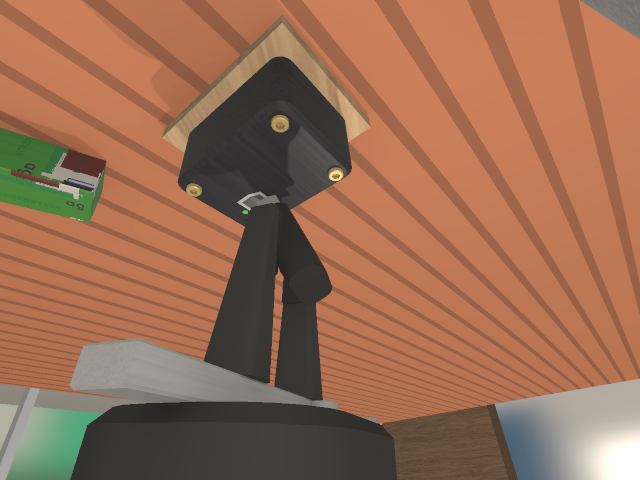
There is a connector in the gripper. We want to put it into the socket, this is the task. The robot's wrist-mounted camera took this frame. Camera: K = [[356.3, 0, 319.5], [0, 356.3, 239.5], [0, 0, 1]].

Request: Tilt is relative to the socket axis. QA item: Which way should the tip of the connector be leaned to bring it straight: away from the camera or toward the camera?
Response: The tip should be leaned 23° toward the camera.
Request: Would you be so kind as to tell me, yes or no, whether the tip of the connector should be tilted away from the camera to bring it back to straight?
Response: No
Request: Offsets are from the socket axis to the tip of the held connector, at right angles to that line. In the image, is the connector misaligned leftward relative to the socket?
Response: No
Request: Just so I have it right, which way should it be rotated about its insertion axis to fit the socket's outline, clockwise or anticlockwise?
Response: Anticlockwise
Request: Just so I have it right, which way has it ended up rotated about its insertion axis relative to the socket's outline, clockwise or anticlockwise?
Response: Clockwise
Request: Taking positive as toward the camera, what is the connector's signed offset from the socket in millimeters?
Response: +1.4 mm
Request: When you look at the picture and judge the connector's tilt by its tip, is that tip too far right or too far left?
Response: The tip is too far left.
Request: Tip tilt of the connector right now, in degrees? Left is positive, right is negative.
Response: +14°
